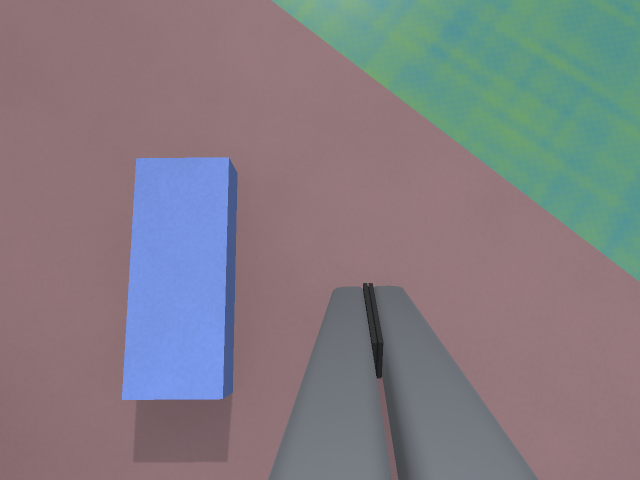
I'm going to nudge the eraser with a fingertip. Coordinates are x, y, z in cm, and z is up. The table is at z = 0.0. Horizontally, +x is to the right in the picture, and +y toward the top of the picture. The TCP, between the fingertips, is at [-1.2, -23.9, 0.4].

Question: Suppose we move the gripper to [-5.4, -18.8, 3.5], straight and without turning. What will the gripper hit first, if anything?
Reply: Nothing

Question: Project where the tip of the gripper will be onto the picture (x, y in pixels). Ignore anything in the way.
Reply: [155, 17]

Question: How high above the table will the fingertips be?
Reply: 3.5 cm

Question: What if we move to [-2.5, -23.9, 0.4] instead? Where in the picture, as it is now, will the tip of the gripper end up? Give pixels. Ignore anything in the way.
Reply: [311, 299]

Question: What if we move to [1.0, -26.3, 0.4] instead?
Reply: [466, 407]
